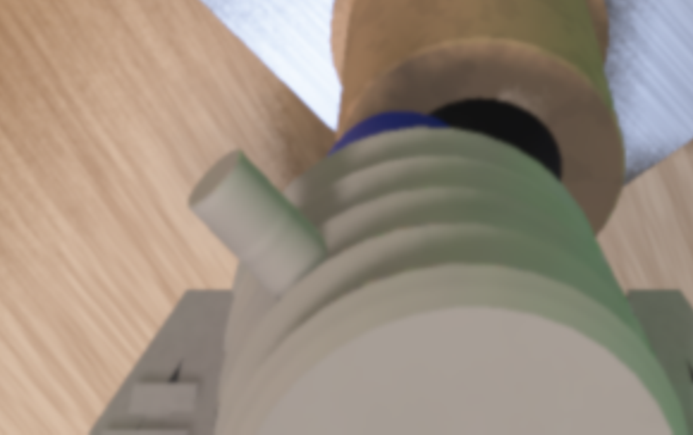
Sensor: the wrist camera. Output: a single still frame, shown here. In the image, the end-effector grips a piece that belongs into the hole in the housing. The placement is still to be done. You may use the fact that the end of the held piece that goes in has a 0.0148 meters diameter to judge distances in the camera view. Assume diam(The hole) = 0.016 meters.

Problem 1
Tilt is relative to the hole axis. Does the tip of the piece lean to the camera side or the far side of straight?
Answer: It leans to the far side, by 13°.
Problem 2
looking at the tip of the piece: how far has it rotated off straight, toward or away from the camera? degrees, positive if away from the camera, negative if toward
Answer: +13°
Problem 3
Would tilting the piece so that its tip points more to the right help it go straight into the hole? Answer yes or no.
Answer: yes
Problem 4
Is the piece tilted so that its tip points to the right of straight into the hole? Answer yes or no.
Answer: no
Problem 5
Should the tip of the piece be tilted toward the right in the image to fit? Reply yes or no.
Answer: yes
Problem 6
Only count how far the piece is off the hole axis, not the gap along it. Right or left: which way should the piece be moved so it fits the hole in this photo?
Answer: right
